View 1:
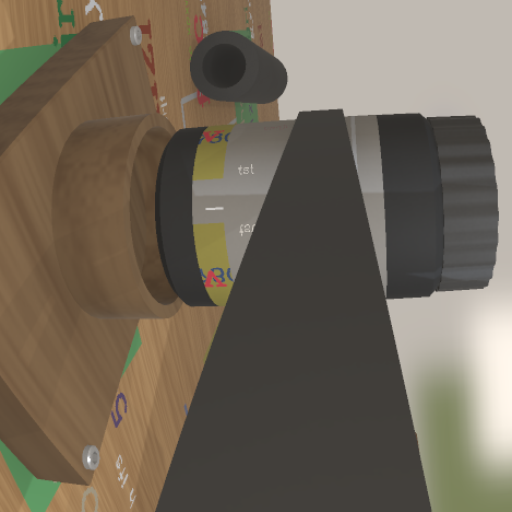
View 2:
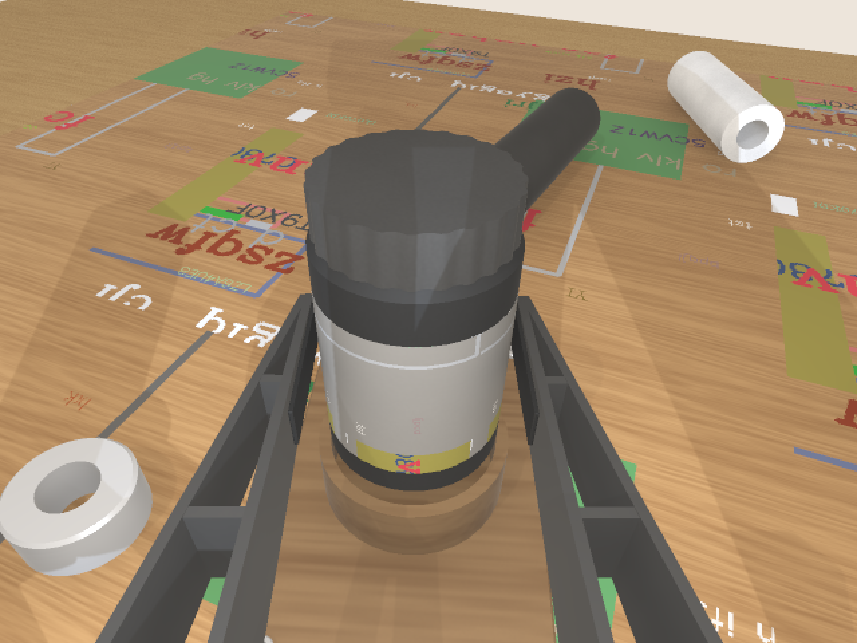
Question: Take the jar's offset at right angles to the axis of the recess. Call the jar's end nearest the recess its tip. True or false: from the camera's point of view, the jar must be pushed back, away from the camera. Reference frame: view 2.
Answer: True

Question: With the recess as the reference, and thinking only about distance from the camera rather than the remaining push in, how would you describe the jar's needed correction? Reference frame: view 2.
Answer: Further from the camera

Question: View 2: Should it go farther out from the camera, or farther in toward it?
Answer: Farther out from the camera, 1 mm.
